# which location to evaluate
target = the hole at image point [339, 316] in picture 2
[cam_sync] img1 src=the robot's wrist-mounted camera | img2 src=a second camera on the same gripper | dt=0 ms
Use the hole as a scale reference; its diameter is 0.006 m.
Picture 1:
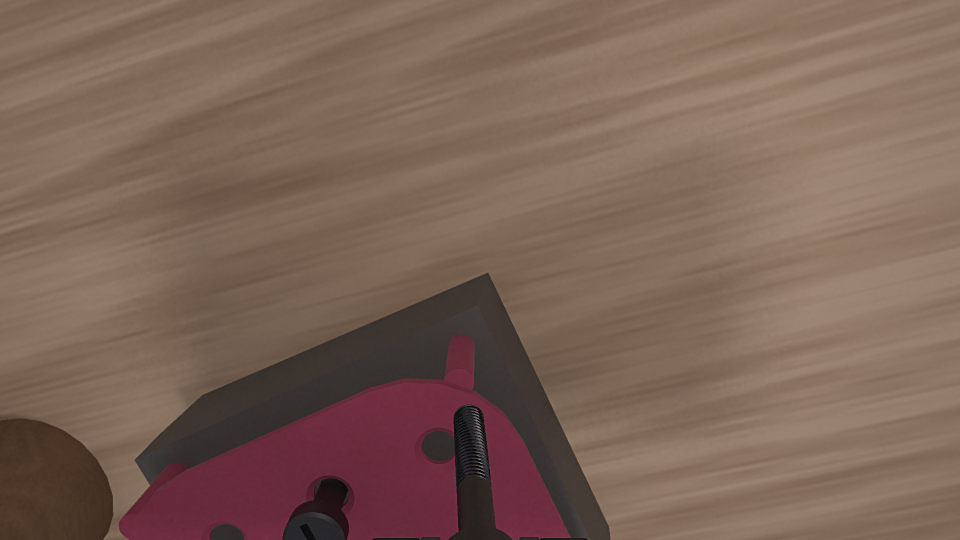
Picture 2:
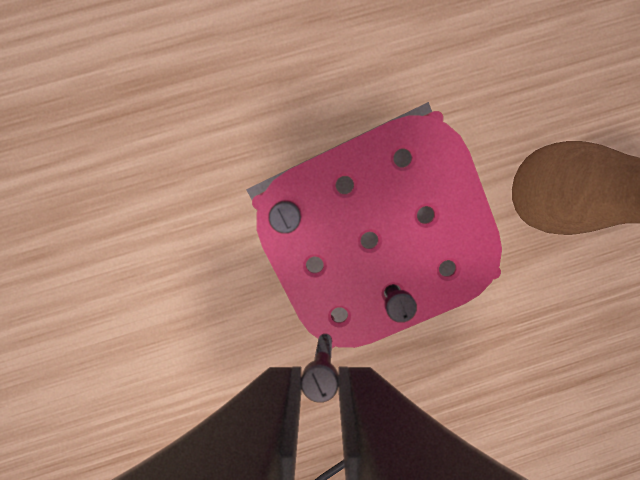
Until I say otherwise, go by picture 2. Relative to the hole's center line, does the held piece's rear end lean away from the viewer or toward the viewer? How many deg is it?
Toward, 10.3°
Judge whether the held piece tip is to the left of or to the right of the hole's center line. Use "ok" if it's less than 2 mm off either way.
Left
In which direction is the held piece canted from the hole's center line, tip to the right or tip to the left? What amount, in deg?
Right, 2.5°
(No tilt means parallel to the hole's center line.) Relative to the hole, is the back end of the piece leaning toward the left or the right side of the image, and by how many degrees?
Toward the left side, 2.5 degrees
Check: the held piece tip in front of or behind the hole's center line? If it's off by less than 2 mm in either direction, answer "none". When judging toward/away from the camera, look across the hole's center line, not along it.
Behind
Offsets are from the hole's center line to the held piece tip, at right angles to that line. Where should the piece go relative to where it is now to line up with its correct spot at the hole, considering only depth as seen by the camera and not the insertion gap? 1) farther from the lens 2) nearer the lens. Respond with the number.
2
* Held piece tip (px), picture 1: (468, 416)
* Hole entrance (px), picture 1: (438, 450)
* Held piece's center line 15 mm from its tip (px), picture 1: (473, 476)
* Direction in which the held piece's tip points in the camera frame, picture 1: [-0.06, -0.38, 0.92]
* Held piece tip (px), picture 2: (325, 340)
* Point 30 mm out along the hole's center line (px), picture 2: (345, 364)
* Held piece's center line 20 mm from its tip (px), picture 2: (322, 362)
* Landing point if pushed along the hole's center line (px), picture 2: (325, 335)
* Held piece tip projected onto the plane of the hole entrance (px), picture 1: (468, 409)
